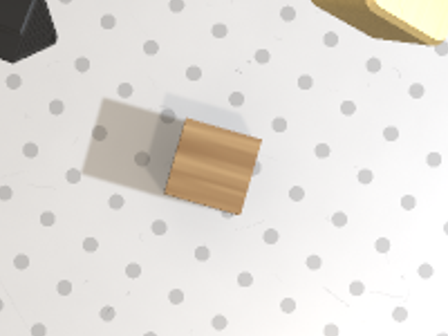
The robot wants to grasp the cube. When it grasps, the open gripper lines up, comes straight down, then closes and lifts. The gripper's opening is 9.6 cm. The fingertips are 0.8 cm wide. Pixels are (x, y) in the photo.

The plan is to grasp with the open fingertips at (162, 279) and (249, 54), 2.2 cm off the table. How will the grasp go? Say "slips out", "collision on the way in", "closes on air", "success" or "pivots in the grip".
success
